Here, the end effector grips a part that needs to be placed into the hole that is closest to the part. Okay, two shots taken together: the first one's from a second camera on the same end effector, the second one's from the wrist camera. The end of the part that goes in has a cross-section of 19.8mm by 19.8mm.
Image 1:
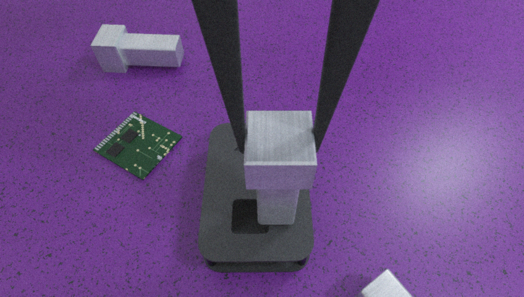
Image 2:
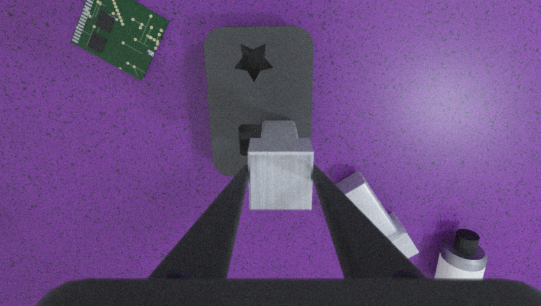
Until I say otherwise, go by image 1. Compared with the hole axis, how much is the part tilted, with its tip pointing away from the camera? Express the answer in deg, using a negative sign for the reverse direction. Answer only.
-1.1
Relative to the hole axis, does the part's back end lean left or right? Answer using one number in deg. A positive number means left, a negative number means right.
0.2
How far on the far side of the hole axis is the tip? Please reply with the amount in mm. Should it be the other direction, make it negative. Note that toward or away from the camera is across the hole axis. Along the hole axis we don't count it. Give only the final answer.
3
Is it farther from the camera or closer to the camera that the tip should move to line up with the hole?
Closer
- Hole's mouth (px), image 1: (250, 215)
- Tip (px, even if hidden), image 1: (275, 208)
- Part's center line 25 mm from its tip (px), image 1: (276, 185)
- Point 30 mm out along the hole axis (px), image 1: (248, 190)
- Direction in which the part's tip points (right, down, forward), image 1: [0.00, 0.60, 0.80]
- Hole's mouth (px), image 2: (255, 140)
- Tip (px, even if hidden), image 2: (278, 135)
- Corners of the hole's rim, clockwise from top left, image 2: (238, 124), (272, 124), (272, 155), (239, 155)
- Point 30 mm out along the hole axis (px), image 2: (253, 158)
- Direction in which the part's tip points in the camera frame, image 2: [0.00, -0.33, 0.94]
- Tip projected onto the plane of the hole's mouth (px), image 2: (278, 134)
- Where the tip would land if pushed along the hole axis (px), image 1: (275, 209)
